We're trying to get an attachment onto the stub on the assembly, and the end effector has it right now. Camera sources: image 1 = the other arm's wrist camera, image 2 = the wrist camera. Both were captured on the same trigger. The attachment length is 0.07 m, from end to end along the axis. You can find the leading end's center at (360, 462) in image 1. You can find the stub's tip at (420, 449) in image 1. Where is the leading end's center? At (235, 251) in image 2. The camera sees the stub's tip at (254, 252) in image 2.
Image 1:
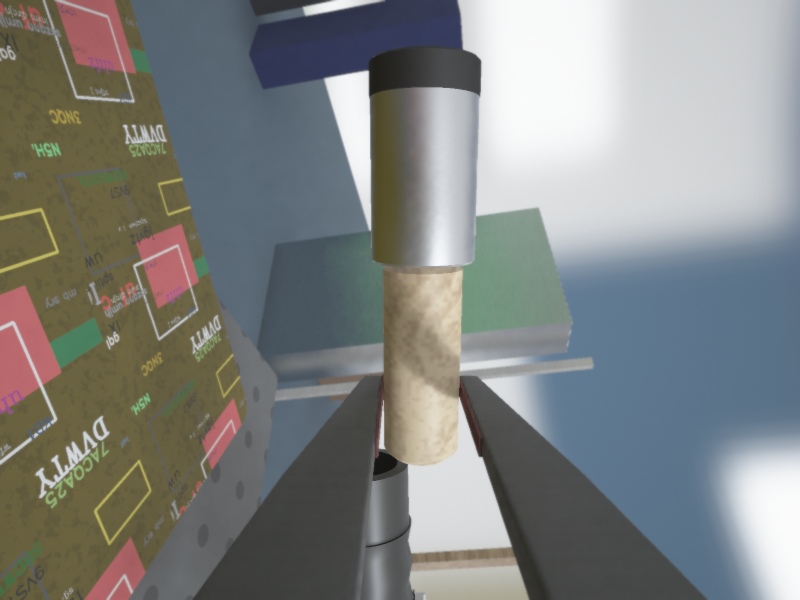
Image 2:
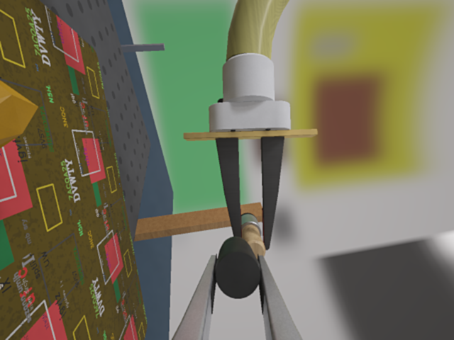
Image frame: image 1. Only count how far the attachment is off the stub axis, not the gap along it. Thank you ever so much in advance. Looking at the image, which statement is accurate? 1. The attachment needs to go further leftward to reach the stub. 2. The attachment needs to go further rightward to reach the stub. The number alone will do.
2

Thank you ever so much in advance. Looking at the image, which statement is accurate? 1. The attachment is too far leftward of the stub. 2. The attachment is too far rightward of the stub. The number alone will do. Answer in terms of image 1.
1

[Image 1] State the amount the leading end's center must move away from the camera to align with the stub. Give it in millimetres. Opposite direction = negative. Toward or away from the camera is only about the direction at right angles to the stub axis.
+1.5

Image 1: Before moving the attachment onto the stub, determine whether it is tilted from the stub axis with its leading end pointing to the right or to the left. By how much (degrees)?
1.1° left

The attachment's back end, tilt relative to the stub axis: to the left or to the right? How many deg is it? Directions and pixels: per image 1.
1.1° right

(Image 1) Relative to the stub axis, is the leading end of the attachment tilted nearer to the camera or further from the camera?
Further

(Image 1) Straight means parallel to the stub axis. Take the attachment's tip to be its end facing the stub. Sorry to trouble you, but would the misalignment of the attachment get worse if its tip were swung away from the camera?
Yes
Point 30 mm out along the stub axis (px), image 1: (419, 537)
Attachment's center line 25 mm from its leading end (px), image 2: (236, 258)
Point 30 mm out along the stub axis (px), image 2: (257, 266)
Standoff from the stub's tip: 3.3 mm
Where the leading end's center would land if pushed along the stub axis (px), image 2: (235, 250)
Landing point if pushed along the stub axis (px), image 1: (359, 452)

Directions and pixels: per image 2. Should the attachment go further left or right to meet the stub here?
right
